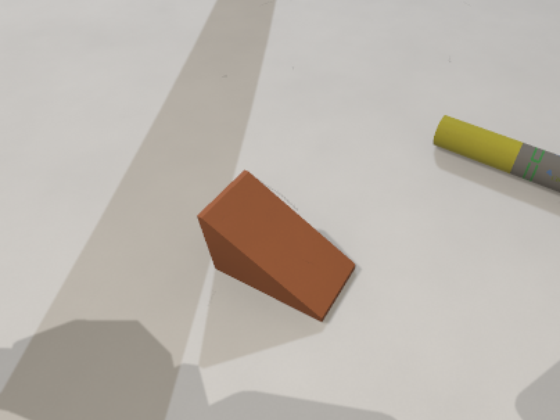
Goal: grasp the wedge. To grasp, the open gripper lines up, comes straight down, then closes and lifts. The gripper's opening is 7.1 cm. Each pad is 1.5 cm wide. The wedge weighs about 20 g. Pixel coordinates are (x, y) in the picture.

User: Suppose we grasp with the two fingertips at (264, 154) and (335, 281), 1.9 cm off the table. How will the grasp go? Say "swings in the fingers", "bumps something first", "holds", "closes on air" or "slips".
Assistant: slips
